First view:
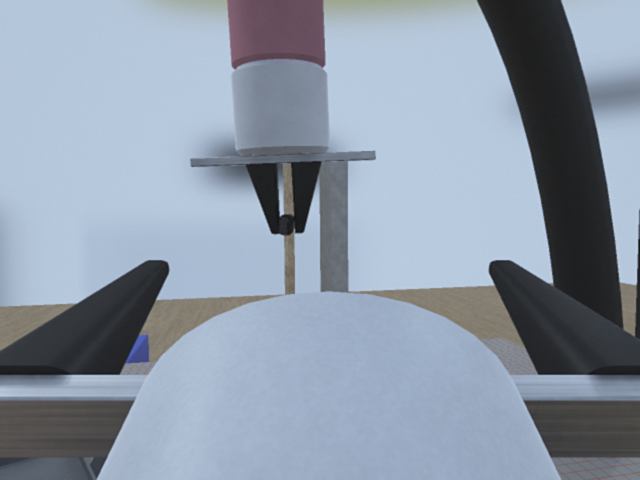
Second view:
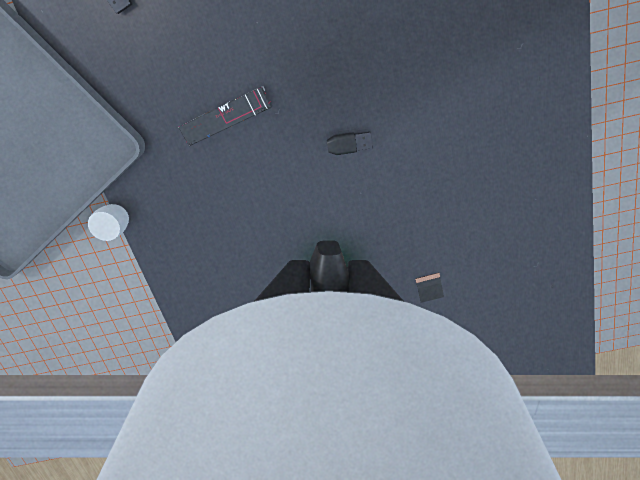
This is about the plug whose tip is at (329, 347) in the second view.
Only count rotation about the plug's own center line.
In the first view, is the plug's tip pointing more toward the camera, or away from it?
toward
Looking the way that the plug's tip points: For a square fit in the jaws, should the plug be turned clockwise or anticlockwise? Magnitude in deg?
8 deg clockwise
